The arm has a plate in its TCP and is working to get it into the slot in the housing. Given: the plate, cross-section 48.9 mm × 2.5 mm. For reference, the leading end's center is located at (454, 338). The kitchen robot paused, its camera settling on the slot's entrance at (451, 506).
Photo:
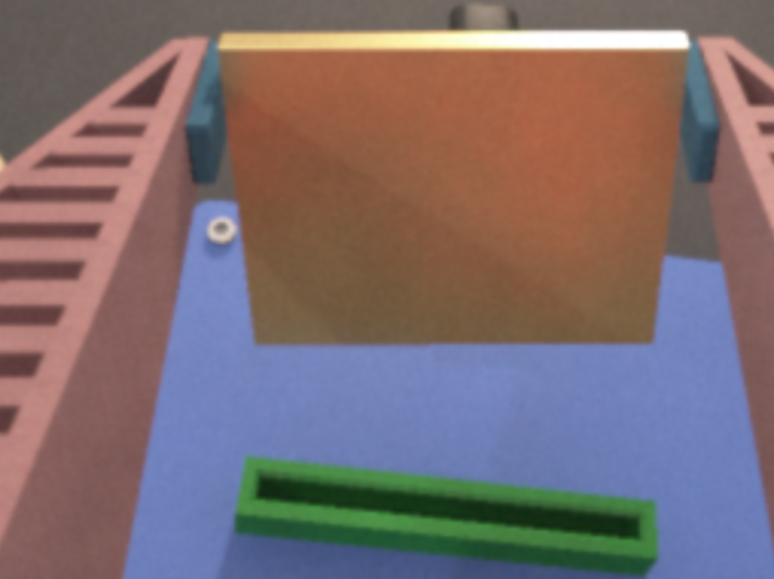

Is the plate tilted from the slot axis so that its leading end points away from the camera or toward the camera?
Toward
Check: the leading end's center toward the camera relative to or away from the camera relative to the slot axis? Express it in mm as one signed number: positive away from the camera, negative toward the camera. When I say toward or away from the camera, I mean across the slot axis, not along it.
12
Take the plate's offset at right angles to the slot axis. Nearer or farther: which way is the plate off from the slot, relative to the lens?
Farther
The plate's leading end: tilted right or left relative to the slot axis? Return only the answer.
Right
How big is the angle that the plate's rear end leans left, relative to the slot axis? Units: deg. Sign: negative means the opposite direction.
11
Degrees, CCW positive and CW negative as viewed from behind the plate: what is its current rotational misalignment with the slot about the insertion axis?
3°
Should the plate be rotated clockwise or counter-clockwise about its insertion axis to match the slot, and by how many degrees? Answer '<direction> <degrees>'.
clockwise 3
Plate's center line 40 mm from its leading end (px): (454, 80)
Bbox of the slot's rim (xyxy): [255, 474, 641, 539]
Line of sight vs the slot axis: 21°
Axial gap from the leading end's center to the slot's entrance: 19 mm
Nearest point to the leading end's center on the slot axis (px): (472, 446)
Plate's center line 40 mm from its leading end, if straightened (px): (506, 154)
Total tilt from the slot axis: 16°
